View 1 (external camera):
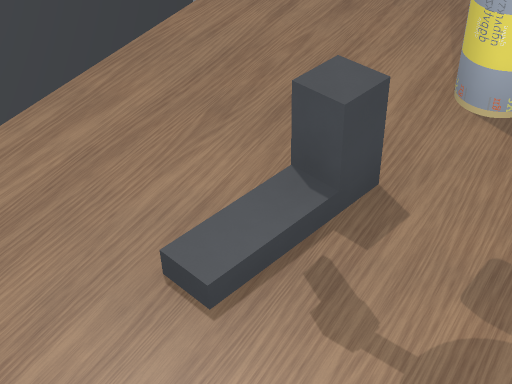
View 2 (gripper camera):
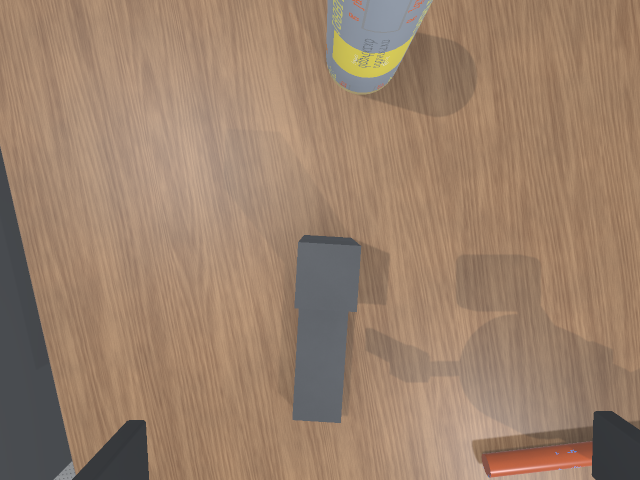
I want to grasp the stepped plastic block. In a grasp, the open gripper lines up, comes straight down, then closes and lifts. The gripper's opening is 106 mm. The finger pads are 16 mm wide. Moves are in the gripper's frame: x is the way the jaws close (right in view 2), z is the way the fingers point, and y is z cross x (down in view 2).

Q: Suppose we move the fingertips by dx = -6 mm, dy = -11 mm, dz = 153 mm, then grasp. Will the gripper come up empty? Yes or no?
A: No

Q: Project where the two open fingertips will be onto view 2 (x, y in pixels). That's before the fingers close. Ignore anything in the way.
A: [247, 286] and [413, 282]
